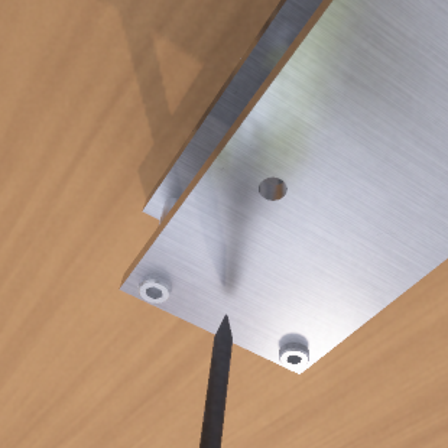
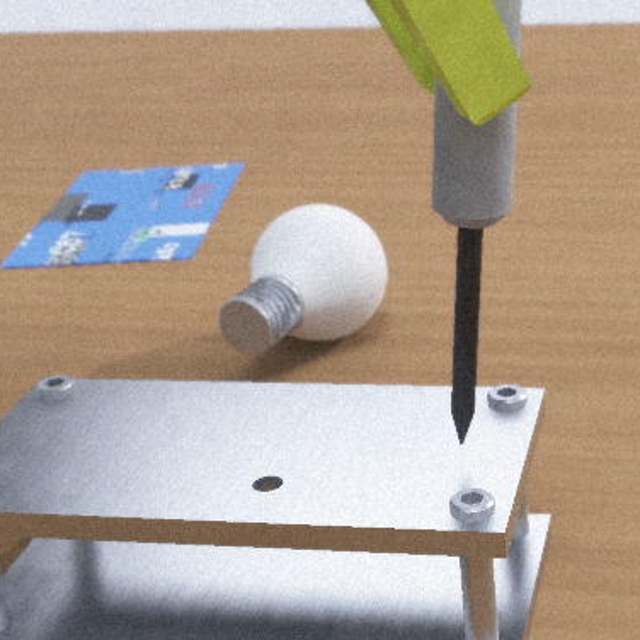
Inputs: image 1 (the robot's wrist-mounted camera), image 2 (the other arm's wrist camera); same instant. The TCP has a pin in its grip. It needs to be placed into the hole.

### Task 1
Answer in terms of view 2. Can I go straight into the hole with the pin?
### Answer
Not yet. Swing the pin's tail end 6 degrees to the left, pivoting on its tip. Shift the pin 30 mm to the left. Then guide it straight in.
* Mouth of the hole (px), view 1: (272,189)
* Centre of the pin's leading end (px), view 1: (226,315)
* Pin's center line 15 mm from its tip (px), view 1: (218,382)
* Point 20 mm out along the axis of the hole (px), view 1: (267,273)
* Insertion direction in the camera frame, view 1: [0.09, -0.72, 0.69]
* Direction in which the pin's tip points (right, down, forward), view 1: [0.10, -0.79, 0.61]
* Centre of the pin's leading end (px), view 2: (461,443)
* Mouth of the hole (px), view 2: (267,483)
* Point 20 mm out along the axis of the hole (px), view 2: (250,364)
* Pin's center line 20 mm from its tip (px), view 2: (466,322)
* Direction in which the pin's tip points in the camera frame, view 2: [-0.04, 0.92, 0.40]
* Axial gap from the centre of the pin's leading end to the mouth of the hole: 3 mm
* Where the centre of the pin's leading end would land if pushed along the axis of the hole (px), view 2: (462,460)
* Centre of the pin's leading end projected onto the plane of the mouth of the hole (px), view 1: (227,304)
